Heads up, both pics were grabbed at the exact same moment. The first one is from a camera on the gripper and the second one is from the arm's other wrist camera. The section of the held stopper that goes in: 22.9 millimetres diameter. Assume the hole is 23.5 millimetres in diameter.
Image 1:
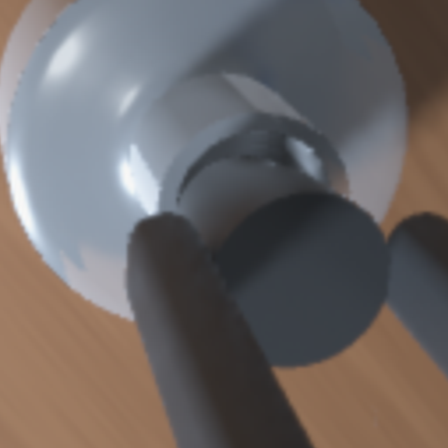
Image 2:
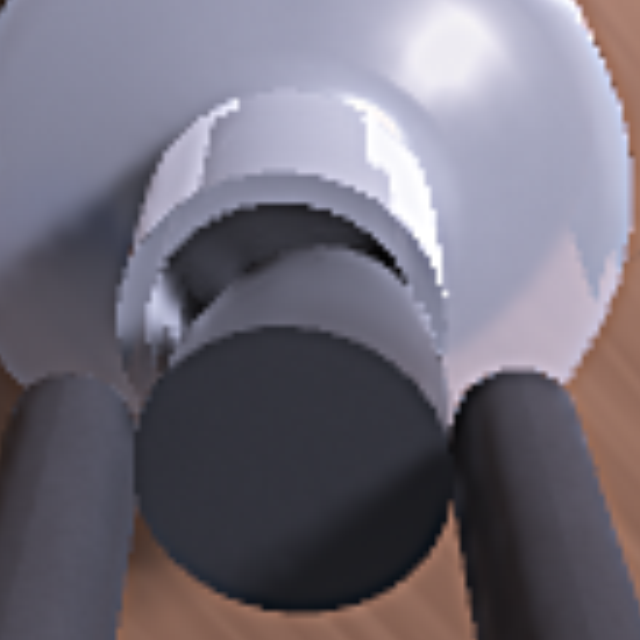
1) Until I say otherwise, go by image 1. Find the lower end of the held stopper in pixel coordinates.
(236, 216)

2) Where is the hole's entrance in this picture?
(253, 205)

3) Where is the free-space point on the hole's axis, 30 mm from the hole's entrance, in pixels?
(321, 292)

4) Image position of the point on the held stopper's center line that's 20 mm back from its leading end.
(292, 273)

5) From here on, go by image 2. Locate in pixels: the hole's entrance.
(281, 328)

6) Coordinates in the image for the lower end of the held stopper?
(322, 346)

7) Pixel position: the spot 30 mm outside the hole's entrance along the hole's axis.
(270, 499)

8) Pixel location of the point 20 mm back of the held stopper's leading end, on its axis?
(295, 458)

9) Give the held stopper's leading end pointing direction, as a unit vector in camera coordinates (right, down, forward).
[0.09, -0.39, 0.92]

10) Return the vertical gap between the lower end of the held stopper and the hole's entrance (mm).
4.0 mm

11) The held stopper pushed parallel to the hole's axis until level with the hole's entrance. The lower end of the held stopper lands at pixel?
(322, 327)

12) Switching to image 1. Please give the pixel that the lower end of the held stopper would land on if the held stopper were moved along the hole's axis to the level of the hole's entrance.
(229, 206)

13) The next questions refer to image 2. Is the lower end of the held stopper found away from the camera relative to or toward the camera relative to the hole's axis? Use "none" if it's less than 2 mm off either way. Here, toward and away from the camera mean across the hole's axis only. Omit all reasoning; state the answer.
none

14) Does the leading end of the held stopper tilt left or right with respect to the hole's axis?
Right

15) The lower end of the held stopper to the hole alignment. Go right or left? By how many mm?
Left, 3.6 mm

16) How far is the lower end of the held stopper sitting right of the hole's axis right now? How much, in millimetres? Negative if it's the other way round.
+3.6

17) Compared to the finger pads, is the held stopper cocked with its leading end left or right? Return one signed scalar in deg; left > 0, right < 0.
-7.0

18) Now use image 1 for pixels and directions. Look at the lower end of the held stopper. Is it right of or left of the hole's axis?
Left

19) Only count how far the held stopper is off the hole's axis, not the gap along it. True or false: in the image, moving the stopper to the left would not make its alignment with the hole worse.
False

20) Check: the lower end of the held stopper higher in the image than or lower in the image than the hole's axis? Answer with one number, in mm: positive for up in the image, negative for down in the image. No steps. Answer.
-0.1
